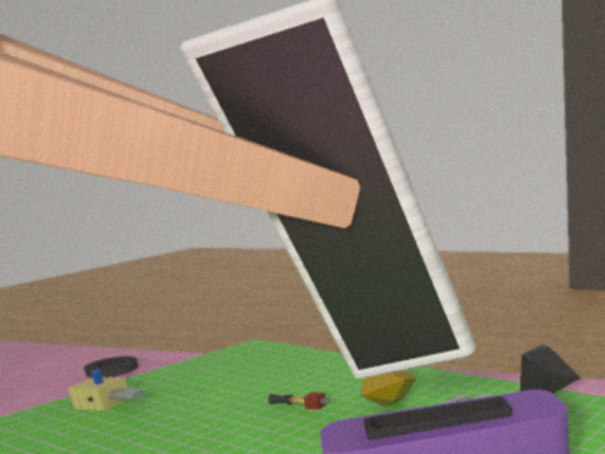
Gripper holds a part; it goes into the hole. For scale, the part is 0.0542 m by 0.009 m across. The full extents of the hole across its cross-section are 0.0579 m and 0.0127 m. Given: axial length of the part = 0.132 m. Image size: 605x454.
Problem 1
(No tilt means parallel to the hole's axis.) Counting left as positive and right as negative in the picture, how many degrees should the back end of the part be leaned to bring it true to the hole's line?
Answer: -16°

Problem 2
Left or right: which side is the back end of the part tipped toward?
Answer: Left

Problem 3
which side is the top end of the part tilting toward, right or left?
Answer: left

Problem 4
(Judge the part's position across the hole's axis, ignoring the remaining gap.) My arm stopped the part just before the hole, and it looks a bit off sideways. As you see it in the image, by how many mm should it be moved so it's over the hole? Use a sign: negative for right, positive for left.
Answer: -7.3 mm

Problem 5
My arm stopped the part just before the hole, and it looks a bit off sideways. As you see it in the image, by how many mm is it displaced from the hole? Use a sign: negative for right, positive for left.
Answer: +7.3 mm

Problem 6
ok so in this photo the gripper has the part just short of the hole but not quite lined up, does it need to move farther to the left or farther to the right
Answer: farther to the right

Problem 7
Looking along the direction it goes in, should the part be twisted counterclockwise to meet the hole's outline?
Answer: Yes.

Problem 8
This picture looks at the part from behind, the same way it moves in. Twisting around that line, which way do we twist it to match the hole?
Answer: Counterclockwise.

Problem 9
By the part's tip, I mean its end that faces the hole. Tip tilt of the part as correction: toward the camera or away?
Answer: As correction, the tip should be tilted 11° toward the camera.

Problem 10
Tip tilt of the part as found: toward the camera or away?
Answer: As found, the tip is tilted 11° away from the camera.

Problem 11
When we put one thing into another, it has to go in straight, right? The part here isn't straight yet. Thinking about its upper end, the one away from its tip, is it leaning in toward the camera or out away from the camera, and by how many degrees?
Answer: In toward the camera, 11 degrees.

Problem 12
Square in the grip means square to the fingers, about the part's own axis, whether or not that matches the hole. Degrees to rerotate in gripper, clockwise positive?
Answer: -25°

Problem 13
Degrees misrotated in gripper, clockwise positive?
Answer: +25°
